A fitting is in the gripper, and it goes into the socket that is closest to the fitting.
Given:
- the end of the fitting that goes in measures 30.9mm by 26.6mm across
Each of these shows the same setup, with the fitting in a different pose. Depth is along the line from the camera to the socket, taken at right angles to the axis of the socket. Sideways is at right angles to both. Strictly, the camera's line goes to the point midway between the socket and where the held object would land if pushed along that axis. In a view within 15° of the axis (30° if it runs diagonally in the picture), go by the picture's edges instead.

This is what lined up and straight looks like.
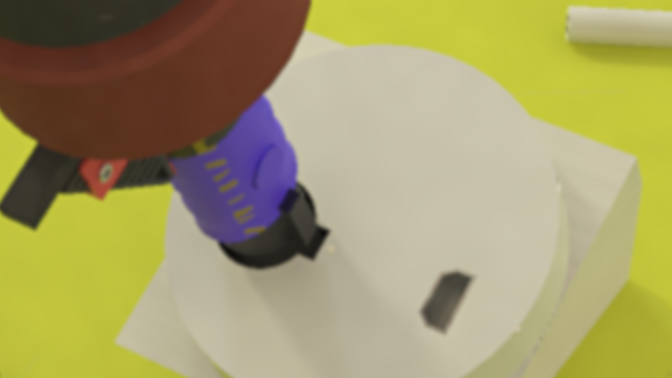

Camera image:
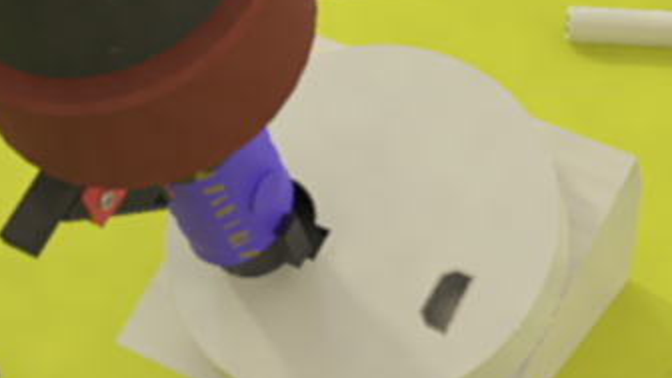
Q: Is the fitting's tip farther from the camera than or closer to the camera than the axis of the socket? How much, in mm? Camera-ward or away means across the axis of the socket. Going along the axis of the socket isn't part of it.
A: 4 mm closer
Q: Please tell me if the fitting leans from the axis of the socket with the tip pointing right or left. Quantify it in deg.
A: 1 degree left
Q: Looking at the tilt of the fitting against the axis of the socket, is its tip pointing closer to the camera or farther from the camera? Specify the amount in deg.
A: 1 degree farther
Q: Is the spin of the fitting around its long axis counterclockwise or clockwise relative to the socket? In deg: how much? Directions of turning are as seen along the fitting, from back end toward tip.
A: 0 degrees
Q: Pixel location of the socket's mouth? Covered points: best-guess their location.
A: [265, 221]
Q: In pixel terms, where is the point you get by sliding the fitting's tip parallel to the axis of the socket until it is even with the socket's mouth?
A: [255, 239]
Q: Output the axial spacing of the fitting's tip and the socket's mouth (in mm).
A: 2
